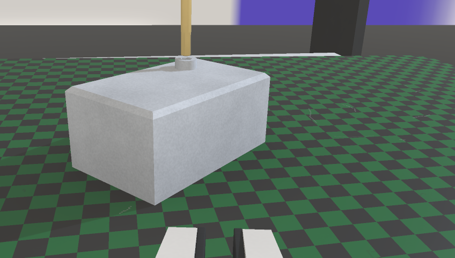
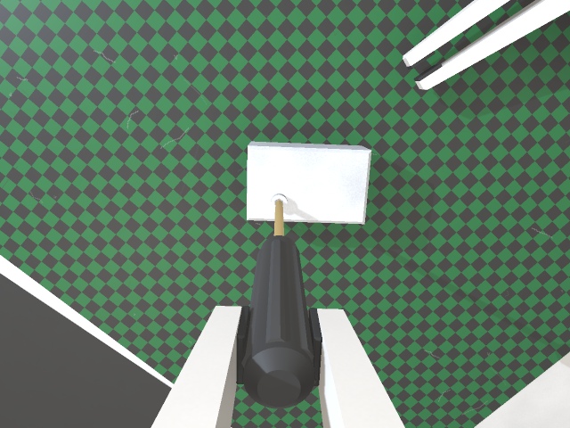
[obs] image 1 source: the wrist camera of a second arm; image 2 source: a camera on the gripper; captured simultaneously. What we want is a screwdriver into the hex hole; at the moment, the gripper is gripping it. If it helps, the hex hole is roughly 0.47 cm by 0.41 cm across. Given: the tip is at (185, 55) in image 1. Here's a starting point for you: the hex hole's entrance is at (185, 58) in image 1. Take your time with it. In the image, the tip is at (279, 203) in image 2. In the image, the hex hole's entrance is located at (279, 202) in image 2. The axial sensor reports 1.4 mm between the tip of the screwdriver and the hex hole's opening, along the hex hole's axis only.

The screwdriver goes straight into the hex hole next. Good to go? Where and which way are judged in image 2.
Yes. It's lined up and straight, so guide it straight in.

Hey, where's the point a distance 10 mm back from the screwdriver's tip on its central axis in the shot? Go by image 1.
(186, 31)

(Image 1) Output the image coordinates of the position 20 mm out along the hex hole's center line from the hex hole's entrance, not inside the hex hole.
(186, 10)

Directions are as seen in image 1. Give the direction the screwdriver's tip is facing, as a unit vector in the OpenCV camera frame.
[-0.04, 0.93, 0.37]

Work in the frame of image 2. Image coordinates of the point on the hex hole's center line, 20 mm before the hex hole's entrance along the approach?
(279, 211)

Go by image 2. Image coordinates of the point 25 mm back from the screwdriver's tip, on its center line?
(279, 214)

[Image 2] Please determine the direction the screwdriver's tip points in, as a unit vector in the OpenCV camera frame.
[-0.02, -0.26, 0.96]

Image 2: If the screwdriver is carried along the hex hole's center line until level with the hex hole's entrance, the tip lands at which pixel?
(279, 203)

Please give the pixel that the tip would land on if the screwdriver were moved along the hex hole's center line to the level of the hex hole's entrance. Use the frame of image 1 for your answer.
(185, 58)
